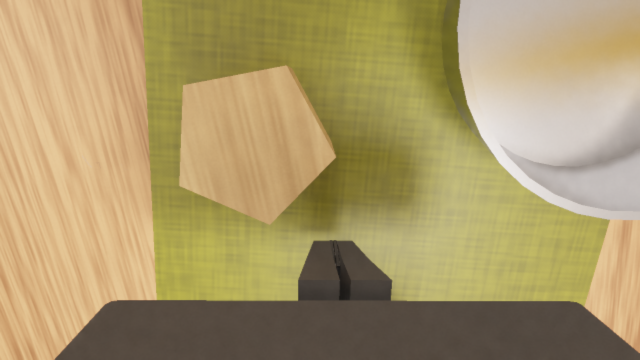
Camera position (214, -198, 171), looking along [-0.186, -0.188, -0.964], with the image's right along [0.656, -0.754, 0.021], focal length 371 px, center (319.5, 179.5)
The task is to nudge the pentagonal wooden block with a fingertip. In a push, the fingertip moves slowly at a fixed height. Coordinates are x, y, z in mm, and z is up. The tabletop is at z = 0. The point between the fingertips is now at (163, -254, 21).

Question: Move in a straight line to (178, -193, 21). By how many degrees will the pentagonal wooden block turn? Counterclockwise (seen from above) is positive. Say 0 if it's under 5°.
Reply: -33

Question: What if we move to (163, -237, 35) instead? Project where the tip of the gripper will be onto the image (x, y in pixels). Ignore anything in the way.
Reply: (303, 244)

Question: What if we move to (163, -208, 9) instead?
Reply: (255, 181)

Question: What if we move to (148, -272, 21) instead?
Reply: (340, 299)

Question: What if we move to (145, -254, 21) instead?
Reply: (305, 281)

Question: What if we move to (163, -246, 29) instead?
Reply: (320, 251)
